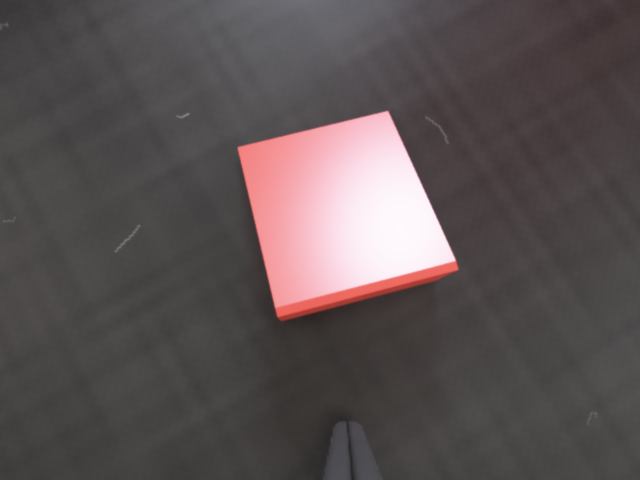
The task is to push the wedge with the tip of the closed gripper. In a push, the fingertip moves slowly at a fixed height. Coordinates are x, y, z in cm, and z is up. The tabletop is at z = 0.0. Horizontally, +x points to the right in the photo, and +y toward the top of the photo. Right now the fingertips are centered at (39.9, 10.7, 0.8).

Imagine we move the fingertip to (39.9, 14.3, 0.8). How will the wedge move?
It slides along with almost no turn.

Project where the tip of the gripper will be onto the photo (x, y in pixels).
(342, 278)
